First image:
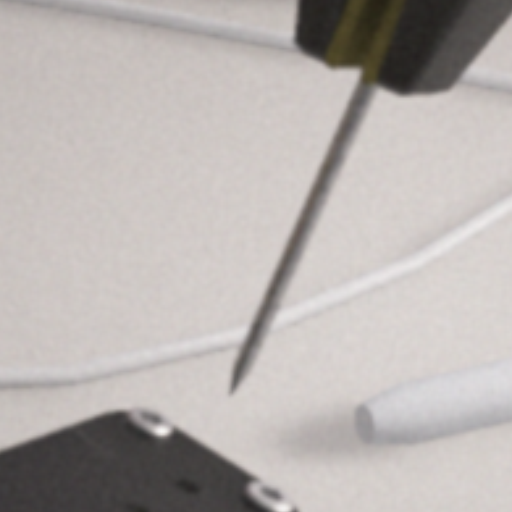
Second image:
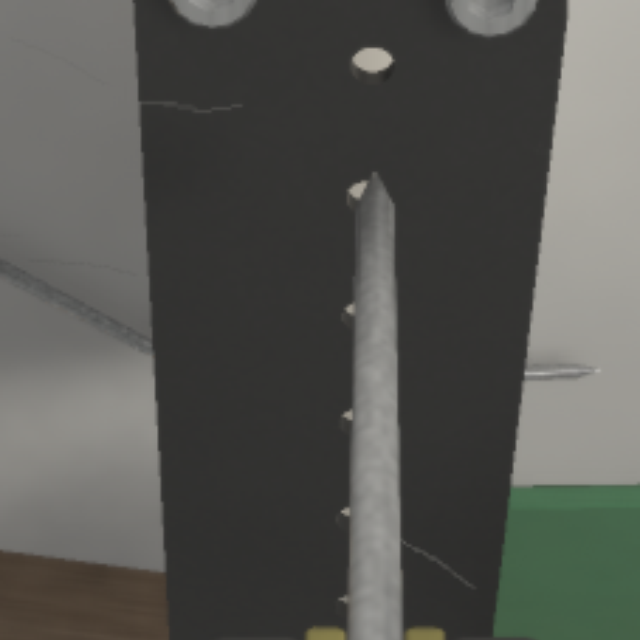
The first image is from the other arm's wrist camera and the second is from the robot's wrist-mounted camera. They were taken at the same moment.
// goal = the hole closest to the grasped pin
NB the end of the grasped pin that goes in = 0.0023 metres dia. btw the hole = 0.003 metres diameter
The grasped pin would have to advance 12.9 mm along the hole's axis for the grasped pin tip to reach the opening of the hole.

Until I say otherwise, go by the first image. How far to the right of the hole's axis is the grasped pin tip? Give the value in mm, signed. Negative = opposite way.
0
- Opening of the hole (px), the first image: (187, 486)
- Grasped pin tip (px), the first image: (229, 395)
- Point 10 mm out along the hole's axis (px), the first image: (219, 415)
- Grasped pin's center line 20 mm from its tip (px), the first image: (303, 229)
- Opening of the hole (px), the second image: (372, 66)
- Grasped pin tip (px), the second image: (374, 174)
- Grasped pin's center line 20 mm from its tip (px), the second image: (374, 411)
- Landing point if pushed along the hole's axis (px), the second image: (374, 66)
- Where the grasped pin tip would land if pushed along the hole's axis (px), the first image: (189, 487)
